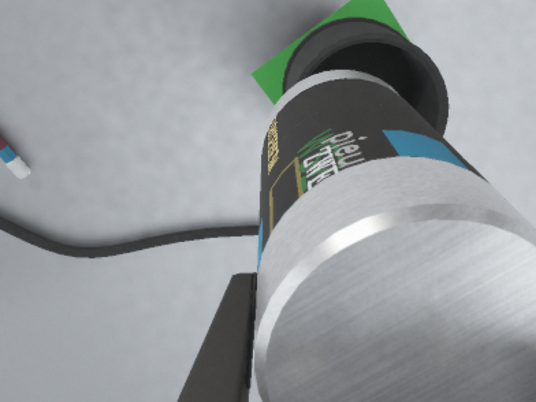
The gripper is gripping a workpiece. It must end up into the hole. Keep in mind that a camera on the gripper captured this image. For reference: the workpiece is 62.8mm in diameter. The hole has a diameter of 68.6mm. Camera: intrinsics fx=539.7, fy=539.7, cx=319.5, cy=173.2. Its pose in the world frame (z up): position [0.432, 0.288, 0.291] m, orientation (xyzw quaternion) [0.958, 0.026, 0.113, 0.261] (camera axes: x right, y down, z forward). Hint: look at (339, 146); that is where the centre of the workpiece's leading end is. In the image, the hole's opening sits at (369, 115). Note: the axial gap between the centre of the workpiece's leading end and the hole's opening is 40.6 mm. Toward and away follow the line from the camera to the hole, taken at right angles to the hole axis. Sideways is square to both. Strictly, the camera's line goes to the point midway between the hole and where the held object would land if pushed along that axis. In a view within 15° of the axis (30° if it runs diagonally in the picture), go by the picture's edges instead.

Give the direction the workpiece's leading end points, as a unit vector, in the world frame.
[0.13, -0.16, -0.98]
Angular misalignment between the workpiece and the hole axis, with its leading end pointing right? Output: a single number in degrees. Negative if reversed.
0
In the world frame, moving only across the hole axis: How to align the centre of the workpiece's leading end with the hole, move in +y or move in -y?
+y
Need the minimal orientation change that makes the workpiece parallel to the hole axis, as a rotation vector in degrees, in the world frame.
[0, 0, 0]
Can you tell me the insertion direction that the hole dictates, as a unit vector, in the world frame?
[0.13, -0.16, -0.98]
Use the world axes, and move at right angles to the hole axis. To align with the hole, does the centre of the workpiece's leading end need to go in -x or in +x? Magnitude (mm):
+x, 19.1 mm
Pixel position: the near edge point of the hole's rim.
(337, 51)
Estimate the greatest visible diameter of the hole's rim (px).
144 px
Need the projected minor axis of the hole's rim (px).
136 px
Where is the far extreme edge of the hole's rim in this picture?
(399, 173)
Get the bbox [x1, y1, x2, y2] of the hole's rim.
[298, 42, 439, 182]
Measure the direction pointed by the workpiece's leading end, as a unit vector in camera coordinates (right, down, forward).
[-0.09, -0.36, 0.93]
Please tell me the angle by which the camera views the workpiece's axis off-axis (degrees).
19 deg
